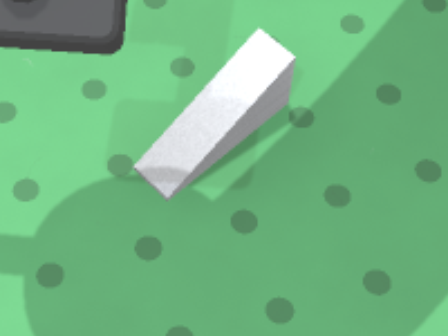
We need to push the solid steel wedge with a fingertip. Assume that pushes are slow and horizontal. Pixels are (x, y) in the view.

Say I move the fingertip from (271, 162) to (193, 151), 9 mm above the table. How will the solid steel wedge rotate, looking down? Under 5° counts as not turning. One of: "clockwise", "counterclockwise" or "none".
clockwise
